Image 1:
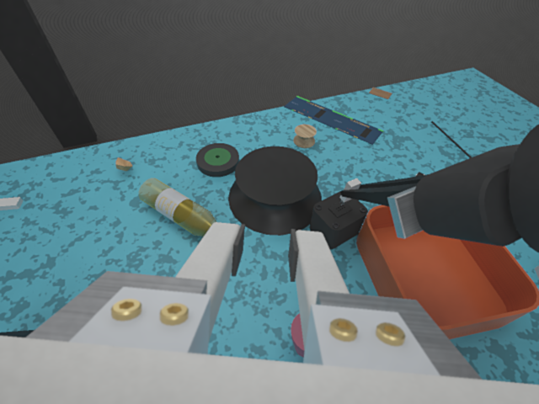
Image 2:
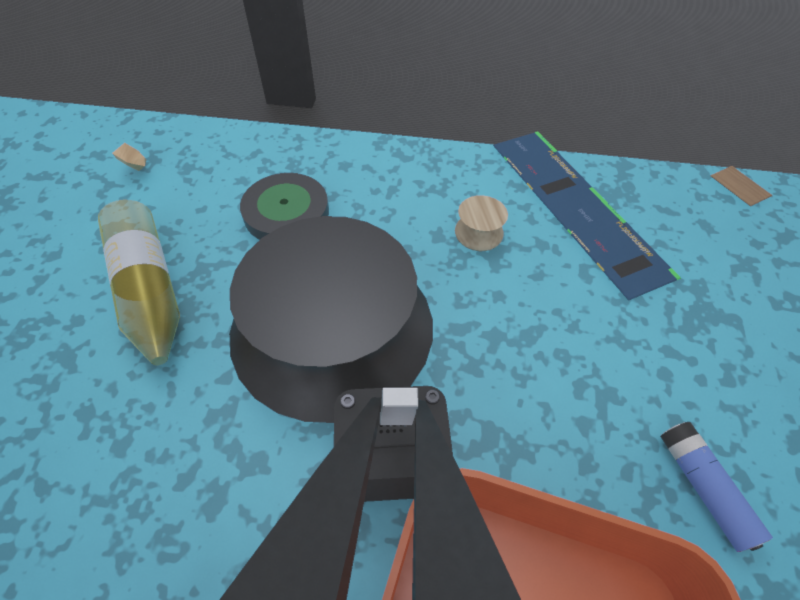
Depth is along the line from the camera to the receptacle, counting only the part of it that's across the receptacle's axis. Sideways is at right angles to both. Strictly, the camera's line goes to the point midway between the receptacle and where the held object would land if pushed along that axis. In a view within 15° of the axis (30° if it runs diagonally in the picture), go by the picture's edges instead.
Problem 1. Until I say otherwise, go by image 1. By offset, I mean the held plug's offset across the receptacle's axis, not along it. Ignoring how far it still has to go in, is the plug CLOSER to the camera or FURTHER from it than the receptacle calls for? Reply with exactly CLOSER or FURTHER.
FURTHER
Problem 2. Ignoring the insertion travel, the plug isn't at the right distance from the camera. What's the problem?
It's too far from the camera.
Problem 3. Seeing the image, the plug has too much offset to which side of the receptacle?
The right
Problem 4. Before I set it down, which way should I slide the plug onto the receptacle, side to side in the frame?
Left
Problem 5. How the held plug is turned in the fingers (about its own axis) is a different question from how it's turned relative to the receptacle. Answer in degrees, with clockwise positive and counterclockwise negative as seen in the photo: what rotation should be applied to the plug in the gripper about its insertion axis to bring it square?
+5°
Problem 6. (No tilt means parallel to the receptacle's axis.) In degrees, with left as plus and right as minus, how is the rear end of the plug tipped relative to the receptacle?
-6°
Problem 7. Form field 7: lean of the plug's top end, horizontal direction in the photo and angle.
Right, 6°
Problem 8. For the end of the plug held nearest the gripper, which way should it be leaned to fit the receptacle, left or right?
left
